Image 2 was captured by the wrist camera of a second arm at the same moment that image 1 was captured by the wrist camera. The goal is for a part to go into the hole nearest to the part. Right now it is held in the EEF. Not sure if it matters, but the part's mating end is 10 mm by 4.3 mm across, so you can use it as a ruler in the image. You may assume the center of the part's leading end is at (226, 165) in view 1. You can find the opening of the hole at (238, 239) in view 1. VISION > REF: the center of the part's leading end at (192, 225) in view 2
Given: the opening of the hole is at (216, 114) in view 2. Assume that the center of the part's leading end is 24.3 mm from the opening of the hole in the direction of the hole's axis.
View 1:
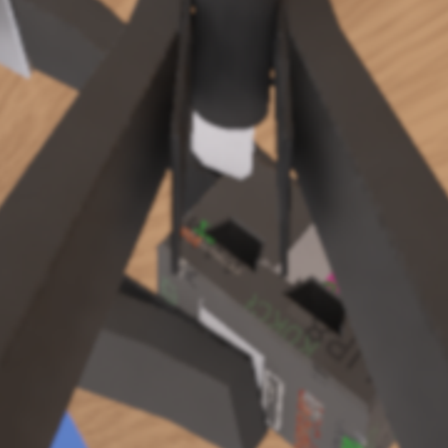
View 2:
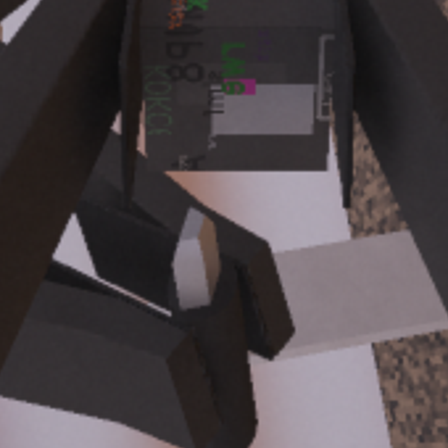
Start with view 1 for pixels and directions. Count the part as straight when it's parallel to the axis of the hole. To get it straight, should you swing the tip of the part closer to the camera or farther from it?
farther

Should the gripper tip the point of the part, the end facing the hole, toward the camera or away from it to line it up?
Away from it

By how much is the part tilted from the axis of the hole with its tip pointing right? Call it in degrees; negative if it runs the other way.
-1

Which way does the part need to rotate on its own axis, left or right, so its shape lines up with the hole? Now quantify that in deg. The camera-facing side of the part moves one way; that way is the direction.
14° left

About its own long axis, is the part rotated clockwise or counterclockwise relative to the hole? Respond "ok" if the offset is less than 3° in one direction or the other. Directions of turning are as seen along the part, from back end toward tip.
counterclockwise

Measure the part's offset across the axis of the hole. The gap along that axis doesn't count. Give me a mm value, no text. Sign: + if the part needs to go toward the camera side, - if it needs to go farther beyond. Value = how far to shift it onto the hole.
-3

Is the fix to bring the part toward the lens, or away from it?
Away from the lens, 3 mm.
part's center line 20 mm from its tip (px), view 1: (232, 70)
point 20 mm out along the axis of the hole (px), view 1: (240, 166)
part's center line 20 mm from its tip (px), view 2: (206, 311)
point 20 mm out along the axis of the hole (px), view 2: (217, 206)
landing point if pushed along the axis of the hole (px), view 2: (190, 114)
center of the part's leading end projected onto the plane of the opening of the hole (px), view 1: (224, 256)

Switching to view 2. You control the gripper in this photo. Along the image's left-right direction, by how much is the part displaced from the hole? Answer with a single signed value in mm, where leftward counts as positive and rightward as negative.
+4 mm
